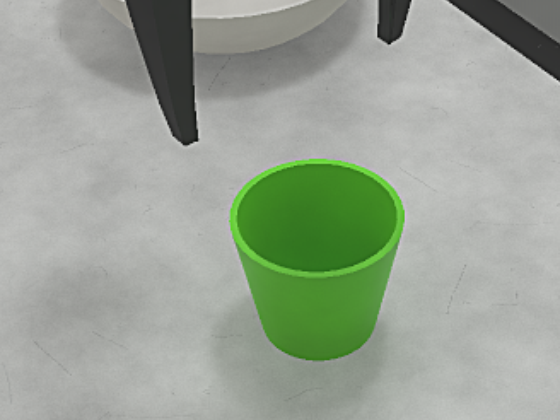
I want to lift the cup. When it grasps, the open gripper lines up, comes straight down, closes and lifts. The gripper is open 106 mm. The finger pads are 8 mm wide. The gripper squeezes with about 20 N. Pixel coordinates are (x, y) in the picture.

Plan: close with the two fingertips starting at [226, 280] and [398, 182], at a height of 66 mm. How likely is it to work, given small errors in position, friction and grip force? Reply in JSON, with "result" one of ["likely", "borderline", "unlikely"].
{"result": "likely"}
